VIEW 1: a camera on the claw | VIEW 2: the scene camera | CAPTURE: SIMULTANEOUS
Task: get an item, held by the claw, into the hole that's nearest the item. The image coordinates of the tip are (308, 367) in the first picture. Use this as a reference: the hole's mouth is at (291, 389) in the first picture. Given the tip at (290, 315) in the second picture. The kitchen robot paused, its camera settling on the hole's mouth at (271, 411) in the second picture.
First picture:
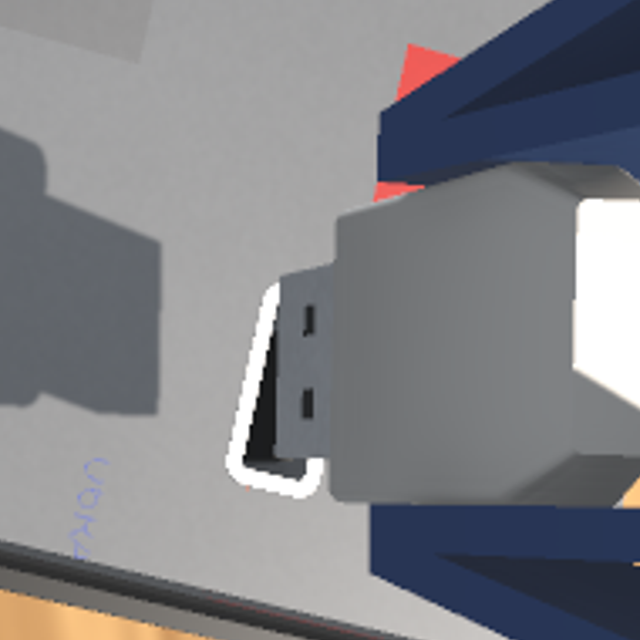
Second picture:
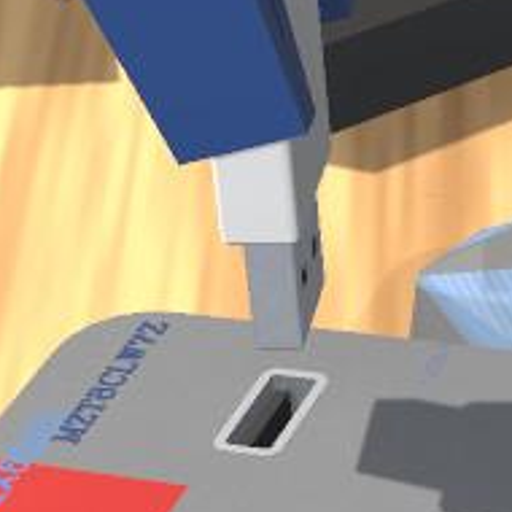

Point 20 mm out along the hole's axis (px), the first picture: (411, 375)
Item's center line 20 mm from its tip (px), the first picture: (440, 350)
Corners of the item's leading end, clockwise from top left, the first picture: (278, 274), (343, 277), (338, 459), (273, 458)
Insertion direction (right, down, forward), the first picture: [-0.16, 0.00, 0.99]
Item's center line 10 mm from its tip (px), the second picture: (280, 218)
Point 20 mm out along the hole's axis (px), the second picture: (248, 225)
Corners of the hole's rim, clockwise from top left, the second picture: (272, 374), (318, 379), (270, 449), (223, 443)
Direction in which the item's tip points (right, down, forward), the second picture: [0.15, 0.75, 0.65]
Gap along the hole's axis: 11.1 mm
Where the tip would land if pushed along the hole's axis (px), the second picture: (302, 416)
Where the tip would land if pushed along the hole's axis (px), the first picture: (248, 375)
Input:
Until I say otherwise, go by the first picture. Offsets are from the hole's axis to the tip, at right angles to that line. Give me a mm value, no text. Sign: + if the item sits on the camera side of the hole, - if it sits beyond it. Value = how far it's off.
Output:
3.0
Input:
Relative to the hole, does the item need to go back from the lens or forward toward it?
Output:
Back from the lens, 3.0 mm.
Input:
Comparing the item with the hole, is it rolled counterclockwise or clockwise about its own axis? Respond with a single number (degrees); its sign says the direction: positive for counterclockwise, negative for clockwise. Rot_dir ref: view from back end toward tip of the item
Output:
12
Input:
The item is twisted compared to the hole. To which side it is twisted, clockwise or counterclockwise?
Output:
Counterclockwise
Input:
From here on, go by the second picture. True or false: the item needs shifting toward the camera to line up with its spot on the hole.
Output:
False
